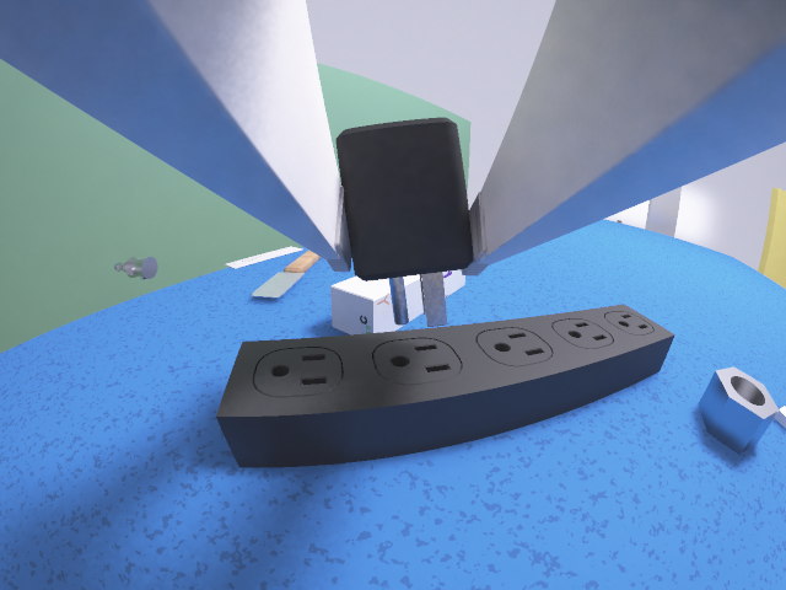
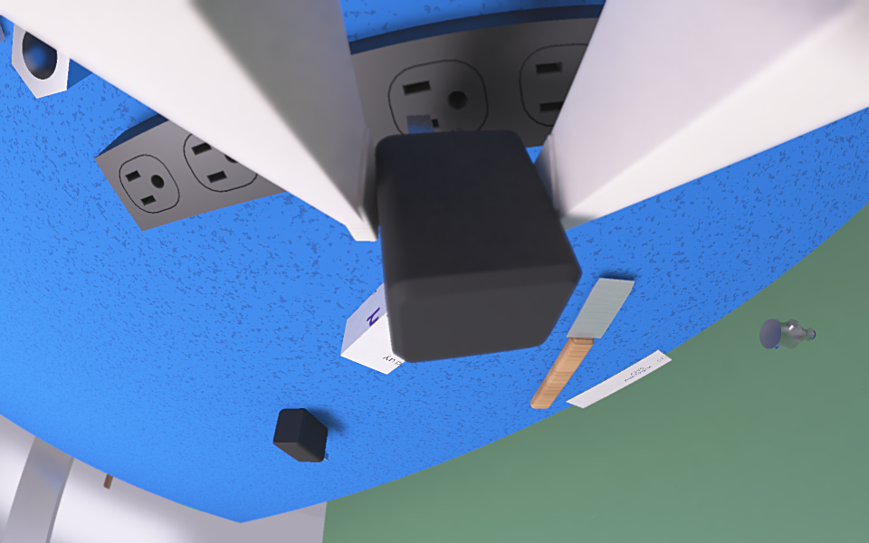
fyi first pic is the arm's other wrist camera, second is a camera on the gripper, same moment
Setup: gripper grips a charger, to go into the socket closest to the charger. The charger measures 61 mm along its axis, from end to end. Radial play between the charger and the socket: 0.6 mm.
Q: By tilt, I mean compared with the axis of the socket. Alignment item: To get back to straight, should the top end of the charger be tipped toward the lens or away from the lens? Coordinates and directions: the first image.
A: The top end should be tipped 7° toward the lens.

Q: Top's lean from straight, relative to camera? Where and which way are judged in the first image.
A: 7° away from the camera.

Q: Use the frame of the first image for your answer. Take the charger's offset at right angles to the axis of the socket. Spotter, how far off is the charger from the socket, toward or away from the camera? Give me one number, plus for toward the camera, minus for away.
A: -4.9 mm

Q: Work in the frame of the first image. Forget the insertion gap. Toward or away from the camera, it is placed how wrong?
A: Too far away from the camera

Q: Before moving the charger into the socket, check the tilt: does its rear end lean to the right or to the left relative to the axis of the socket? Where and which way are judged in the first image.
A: left

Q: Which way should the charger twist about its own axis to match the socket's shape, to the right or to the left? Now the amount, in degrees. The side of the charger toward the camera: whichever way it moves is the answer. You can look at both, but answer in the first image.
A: right, 13°

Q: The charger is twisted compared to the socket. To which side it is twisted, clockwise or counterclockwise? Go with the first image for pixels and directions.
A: Clockwise
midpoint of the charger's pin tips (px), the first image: (419,321)
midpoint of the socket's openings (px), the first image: (416,358)
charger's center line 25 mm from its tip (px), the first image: (410,245)
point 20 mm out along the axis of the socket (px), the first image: (420,304)
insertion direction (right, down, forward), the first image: [-0.03, 0.92, 0.38]
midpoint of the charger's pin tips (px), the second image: (436,134)
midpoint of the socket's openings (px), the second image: (438,103)
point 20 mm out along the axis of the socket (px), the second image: (438,131)
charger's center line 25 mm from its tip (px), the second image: (451,193)
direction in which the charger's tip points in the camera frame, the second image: [-0.14, -0.80, 0.59]
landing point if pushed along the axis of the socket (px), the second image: (436,118)
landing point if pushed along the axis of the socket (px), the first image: (417,350)

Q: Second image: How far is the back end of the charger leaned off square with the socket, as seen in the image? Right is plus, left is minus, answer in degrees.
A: 9°

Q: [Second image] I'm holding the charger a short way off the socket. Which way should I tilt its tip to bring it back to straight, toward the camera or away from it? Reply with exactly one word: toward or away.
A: away

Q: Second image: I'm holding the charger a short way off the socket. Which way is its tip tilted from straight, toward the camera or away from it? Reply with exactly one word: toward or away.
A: toward
